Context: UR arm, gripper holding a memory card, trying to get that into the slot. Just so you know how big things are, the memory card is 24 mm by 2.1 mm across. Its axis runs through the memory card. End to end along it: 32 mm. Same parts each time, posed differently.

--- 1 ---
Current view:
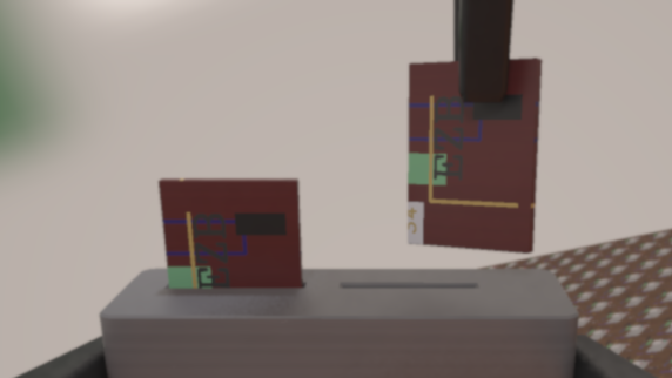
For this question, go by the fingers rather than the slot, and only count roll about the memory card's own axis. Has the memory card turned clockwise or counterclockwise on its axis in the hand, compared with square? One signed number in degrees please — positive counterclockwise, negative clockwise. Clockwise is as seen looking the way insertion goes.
-31

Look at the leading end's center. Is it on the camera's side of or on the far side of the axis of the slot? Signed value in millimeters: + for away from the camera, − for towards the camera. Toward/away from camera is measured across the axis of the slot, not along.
1.1

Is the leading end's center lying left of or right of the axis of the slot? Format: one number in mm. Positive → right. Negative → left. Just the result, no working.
10.5

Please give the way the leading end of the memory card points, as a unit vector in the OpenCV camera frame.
[0.00, 0.97, 0.24]

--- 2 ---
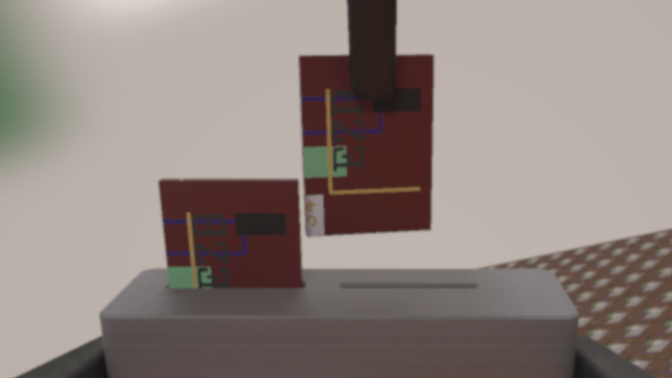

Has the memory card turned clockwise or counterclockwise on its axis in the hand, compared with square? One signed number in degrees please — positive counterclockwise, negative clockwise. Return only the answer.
13

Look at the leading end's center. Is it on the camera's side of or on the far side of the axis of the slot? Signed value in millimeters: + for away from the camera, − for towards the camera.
10.0

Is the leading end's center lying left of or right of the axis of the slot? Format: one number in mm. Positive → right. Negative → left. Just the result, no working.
-7.4

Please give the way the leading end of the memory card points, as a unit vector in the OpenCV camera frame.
[0.00, 0.93, 0.36]

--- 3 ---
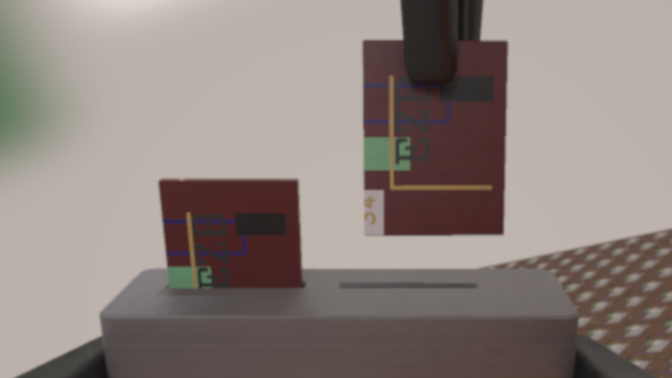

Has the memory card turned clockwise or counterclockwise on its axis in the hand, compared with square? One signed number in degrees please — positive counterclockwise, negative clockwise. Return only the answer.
26

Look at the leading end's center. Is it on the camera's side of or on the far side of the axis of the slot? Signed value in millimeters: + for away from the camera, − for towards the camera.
-4.0

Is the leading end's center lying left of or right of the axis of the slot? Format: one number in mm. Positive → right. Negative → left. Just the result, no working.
4.3

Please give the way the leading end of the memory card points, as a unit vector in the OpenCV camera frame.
[0.00, 0.98, 0.19]
